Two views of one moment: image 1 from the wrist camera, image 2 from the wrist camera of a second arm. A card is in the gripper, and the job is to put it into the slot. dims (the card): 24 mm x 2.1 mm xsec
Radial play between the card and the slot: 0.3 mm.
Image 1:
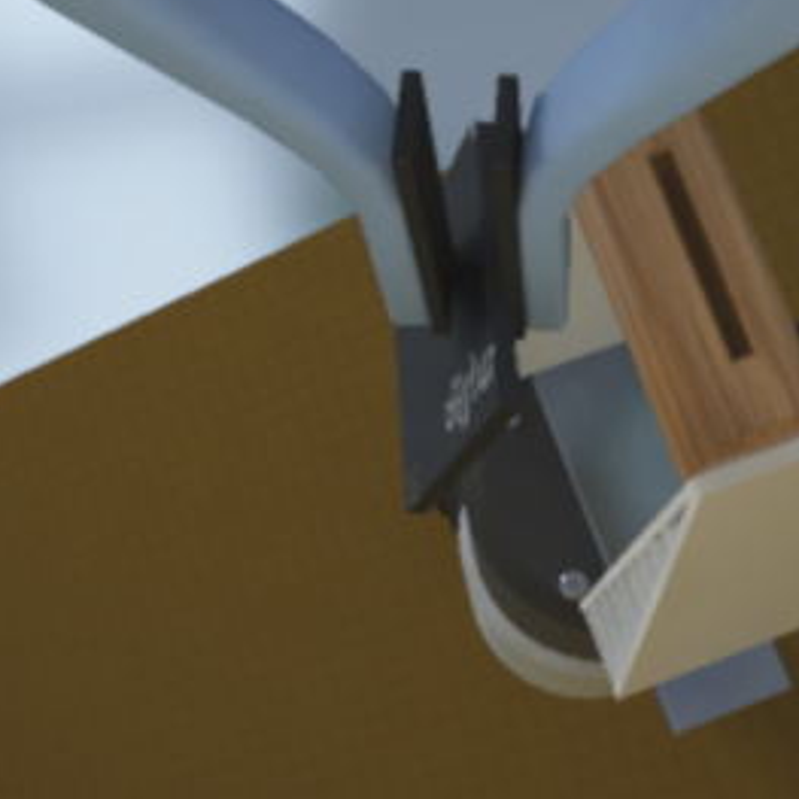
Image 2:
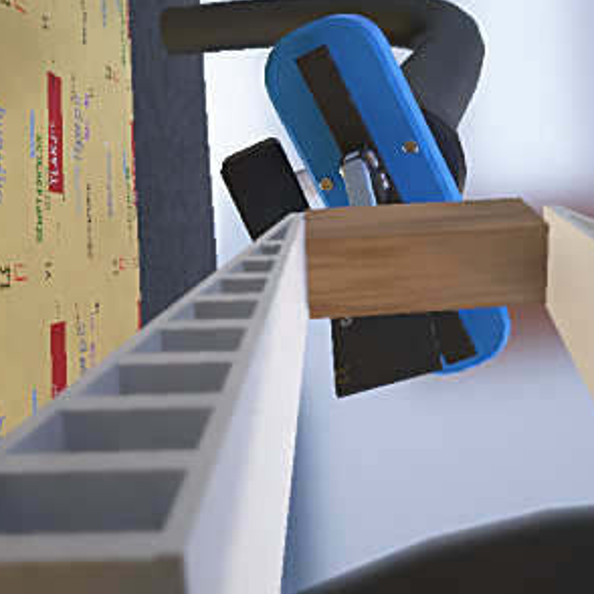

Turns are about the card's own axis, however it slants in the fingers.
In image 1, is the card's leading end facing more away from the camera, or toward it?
Away
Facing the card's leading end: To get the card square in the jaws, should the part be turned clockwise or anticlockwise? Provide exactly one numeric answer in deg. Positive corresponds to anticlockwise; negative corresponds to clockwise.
9
